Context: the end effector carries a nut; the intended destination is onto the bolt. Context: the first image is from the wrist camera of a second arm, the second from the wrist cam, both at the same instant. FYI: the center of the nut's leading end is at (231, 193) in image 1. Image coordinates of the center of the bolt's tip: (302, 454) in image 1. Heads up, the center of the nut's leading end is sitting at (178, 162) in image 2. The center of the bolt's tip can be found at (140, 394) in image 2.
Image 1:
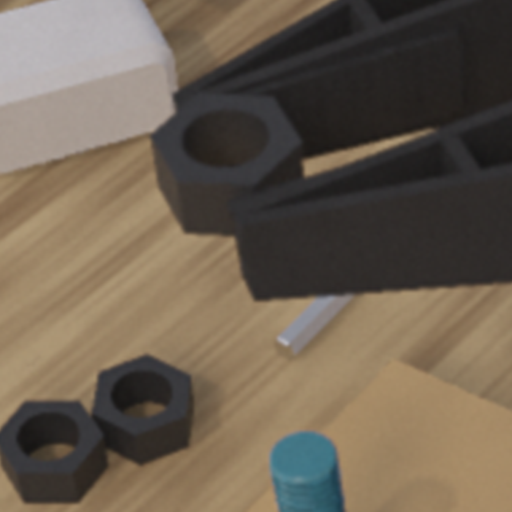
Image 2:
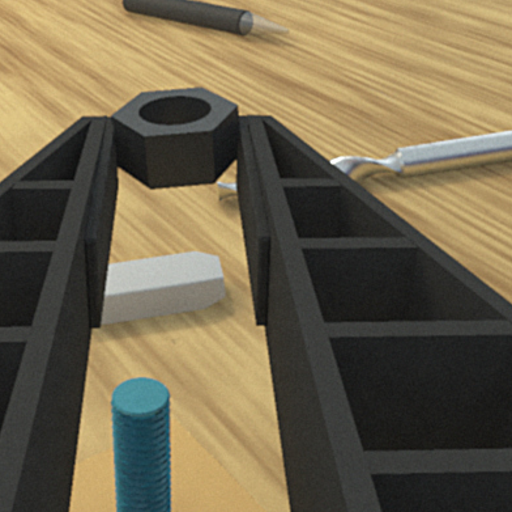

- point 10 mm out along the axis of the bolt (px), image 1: (294, 403)
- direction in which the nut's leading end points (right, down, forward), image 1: [0.02, 0.56, 0.83]
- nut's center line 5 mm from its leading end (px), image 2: (176, 132)
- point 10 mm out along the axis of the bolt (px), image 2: (138, 344)
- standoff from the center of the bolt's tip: 41.2 mm
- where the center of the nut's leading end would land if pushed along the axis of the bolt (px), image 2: (180, 386)
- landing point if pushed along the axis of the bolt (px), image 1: (275, 427)
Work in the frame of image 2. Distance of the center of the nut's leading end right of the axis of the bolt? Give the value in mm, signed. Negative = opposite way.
+6.7
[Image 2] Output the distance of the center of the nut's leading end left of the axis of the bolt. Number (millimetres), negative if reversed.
-6.7
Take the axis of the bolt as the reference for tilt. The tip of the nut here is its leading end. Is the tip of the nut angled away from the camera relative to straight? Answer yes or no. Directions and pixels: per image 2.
yes
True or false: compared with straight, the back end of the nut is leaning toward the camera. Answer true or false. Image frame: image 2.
true
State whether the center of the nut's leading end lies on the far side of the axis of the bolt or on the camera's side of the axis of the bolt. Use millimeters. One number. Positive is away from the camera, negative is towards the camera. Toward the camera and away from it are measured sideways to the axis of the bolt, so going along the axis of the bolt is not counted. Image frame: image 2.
+1.7
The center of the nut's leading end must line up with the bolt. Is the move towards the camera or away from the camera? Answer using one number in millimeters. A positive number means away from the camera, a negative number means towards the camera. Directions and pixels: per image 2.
-1.7
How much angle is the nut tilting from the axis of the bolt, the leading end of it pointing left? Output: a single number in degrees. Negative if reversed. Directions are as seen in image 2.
-4
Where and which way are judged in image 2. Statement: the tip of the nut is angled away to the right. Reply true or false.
true
